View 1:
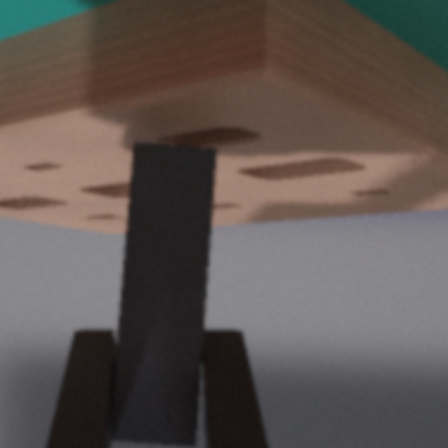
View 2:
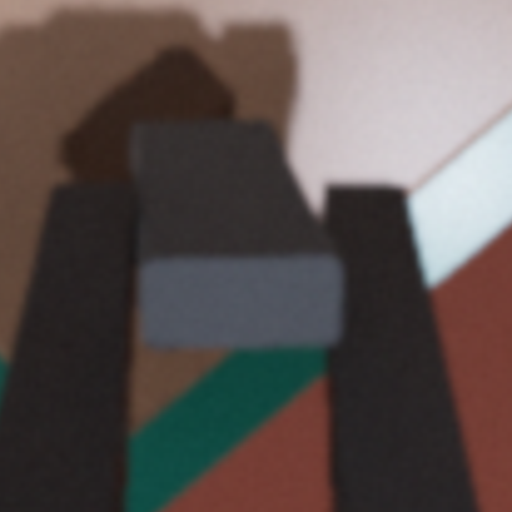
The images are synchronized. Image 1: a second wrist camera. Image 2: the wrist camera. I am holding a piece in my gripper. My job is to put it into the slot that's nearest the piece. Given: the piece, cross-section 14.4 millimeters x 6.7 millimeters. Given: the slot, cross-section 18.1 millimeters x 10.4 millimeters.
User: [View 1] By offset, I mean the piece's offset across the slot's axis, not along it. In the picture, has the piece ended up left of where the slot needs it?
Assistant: Yes

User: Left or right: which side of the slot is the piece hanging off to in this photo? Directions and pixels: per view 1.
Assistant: left

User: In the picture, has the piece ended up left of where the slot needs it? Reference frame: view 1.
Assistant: Yes

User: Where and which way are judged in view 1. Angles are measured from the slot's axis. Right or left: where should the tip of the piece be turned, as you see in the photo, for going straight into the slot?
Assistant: left

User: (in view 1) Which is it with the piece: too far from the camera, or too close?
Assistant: Too close to the camera, 1.9 mm.
